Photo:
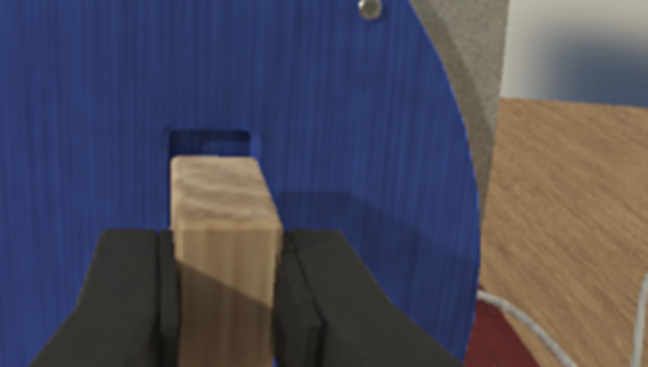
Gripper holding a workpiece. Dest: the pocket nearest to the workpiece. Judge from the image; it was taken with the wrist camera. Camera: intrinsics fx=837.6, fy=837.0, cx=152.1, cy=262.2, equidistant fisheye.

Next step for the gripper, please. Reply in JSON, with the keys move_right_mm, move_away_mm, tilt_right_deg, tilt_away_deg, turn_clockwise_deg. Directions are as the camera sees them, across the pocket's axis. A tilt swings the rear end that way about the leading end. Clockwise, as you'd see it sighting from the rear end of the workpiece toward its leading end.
{"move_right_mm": 0.3, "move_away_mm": 0.1, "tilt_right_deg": 0, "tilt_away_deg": 0, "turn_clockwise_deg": 0}
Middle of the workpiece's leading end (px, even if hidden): (212, 231)
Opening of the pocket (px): (208, 203)
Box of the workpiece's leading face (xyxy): [174, 160, 251, 297]
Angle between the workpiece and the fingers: 0°
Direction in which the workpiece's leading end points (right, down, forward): [0.00, -0.41, 0.91]
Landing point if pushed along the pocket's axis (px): (207, 203)
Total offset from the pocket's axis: 0 mm
